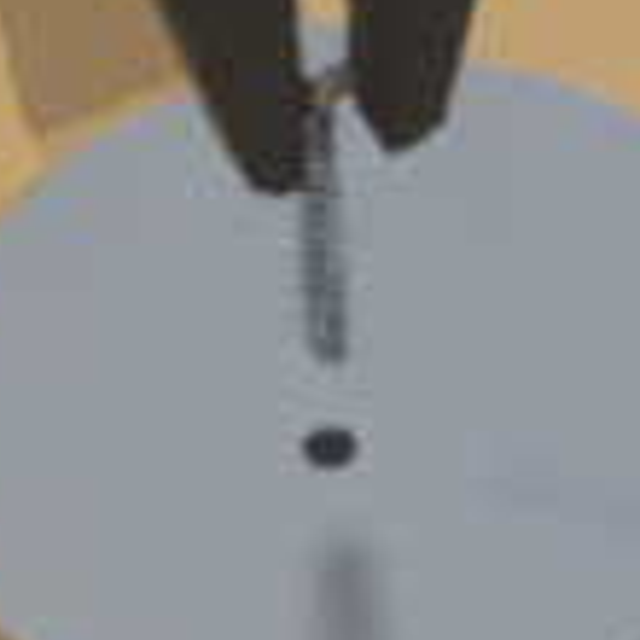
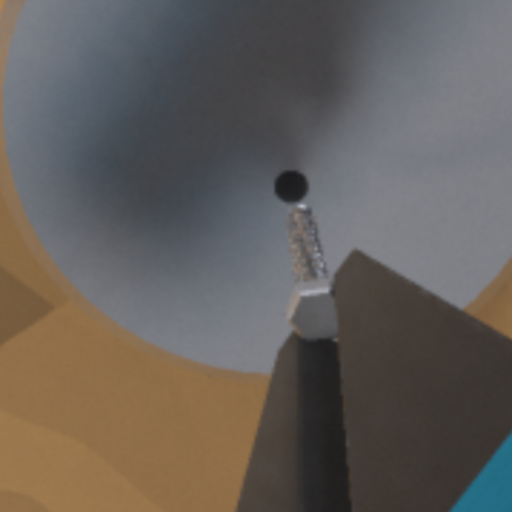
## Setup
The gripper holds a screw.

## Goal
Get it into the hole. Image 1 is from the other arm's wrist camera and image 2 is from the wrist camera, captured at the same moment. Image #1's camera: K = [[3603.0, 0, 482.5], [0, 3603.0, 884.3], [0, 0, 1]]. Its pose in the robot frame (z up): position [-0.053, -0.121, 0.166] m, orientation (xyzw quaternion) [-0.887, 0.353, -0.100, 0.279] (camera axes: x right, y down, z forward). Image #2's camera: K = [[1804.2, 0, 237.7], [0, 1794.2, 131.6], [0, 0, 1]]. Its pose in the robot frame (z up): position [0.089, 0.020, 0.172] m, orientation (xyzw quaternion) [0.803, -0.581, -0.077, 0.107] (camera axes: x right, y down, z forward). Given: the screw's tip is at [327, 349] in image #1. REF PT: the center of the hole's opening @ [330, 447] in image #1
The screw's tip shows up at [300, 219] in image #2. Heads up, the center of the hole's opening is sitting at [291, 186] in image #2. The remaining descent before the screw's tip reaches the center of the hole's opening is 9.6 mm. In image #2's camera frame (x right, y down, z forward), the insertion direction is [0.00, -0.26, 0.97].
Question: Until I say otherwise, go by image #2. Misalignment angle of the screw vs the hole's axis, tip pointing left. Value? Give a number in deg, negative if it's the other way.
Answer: 1.3

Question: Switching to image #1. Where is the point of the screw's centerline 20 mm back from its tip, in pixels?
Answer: [311, 111]

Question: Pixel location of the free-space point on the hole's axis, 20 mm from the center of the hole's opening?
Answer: [311, 218]

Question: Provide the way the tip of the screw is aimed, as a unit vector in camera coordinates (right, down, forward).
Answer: [0.01, 0.54, 0.84]

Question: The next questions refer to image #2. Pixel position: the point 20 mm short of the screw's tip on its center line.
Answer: [314, 295]

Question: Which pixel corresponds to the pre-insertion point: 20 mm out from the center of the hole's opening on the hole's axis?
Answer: [297, 249]

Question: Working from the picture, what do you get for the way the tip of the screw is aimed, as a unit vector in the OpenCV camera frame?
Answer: [-0.03, -0.28, 0.96]

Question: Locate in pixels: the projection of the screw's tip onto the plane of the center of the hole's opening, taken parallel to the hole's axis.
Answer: [297, 190]

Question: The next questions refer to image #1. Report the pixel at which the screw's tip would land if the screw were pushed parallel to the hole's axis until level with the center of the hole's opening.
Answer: [335, 455]
